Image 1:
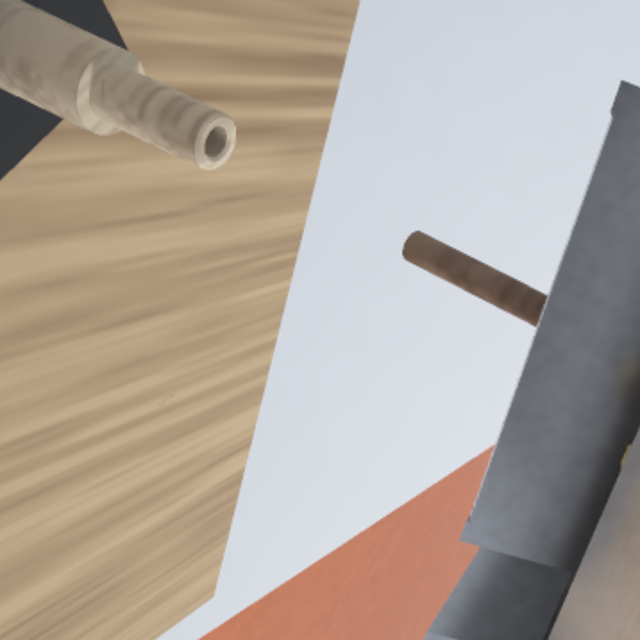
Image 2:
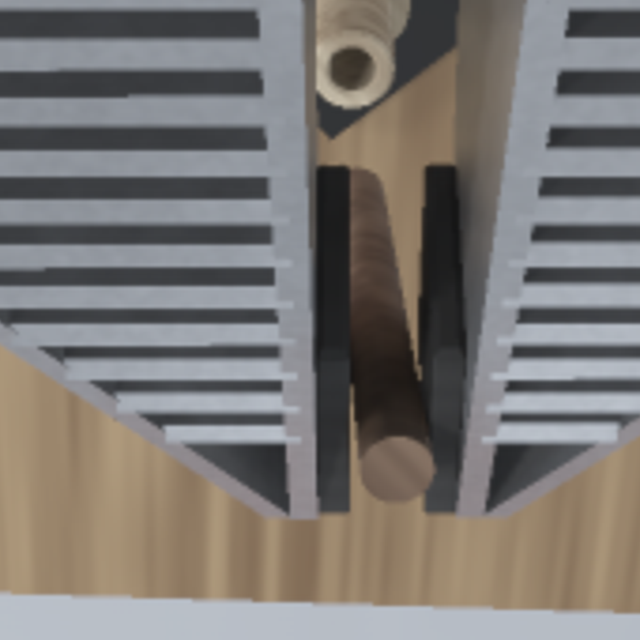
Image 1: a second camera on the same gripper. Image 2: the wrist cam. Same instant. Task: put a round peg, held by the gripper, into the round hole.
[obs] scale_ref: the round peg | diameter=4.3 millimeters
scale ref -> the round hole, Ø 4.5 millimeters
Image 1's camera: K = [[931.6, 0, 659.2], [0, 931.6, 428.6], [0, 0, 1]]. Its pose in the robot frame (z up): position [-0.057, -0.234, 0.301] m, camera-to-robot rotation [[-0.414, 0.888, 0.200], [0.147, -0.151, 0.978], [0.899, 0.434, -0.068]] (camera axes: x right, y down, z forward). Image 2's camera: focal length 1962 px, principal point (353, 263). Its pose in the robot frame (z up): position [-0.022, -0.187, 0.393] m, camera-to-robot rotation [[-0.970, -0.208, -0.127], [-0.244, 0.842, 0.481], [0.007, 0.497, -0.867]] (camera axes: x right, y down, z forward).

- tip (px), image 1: (413, 245)
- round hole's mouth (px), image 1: (218, 143)
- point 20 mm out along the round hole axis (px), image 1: (347, 204)
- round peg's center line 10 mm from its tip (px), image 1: (476, 277)
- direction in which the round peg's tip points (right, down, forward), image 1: [-0.86, -0.45, 0.22]
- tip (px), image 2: (357, 192)
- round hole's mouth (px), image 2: (352, 70)
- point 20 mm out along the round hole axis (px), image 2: (353, 166)
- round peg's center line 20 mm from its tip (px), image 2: (370, 284)
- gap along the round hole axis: 32.1 mm
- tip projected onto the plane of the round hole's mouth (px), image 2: (354, 34)
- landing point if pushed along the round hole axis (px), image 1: (199, 143)
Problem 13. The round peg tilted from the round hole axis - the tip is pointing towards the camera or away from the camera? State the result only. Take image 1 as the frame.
away
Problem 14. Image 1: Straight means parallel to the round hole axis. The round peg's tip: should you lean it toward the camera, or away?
toward
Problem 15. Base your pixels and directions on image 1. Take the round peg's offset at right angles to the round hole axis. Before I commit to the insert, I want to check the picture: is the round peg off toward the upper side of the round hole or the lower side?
It's off toward the lower side in the picture.
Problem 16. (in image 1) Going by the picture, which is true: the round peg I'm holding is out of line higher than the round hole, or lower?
lower
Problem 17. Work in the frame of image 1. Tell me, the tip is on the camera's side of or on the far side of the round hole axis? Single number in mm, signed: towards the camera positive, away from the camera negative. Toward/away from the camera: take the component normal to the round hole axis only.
3.6
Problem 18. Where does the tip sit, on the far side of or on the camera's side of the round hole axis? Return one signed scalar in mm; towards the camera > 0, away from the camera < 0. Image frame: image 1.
3.6
